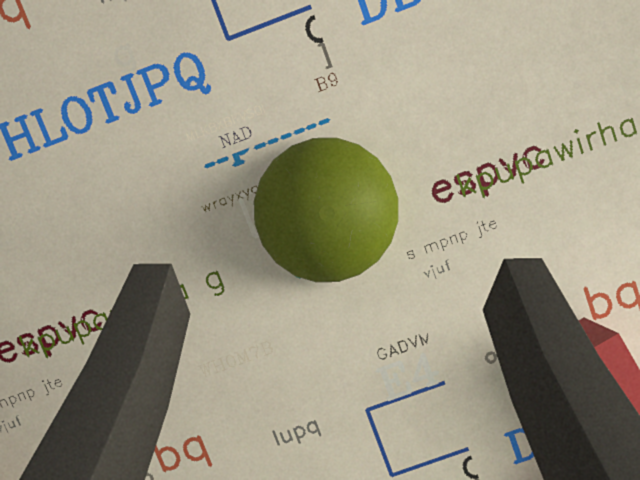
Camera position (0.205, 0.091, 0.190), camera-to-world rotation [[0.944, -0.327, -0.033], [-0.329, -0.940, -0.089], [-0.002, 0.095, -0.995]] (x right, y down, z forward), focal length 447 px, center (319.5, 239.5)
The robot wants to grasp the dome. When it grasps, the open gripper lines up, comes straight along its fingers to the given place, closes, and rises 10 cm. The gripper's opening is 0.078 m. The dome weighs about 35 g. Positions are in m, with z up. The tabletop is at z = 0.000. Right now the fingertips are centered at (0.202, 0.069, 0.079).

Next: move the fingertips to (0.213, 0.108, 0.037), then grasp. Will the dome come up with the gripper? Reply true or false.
false
